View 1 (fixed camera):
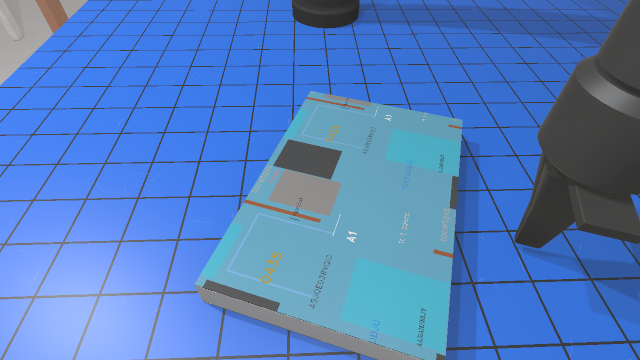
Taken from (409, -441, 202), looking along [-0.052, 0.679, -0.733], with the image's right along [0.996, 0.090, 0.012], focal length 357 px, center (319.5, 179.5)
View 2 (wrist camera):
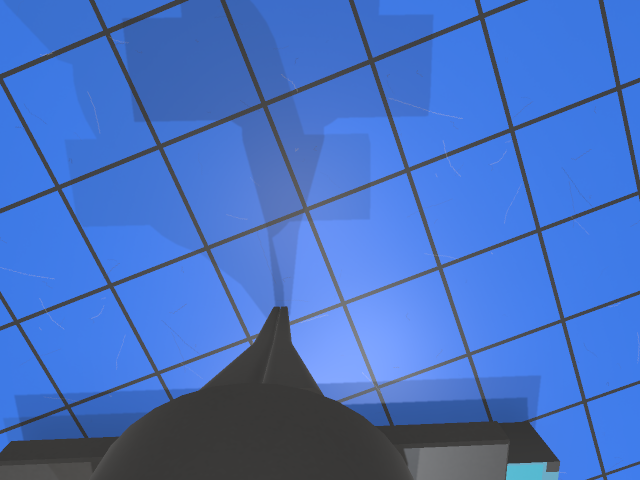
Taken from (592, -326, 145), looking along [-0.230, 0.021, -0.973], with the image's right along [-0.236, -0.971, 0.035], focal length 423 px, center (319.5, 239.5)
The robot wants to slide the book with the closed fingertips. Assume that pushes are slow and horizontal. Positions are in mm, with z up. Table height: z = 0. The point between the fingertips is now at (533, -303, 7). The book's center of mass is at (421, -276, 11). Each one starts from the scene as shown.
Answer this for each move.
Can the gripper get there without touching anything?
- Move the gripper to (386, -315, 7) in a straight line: No
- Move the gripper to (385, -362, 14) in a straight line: No
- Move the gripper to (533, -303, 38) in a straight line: Yes
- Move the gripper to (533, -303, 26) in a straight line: Yes
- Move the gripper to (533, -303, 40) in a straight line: Yes
